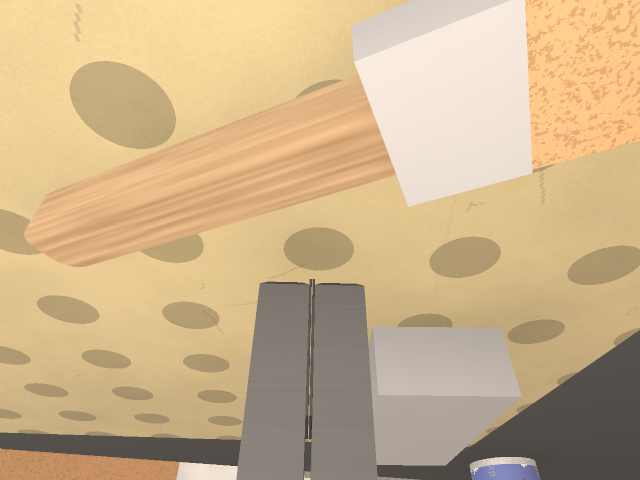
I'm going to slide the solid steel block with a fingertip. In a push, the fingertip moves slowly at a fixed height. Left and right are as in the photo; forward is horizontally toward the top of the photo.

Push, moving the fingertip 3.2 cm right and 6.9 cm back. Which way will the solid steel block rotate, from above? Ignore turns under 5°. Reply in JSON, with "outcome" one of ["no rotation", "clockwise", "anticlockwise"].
{"outcome": "no rotation"}

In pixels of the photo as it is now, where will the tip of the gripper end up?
(390, 385)

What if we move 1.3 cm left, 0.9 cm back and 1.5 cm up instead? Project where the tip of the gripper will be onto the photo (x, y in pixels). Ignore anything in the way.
(266, 357)
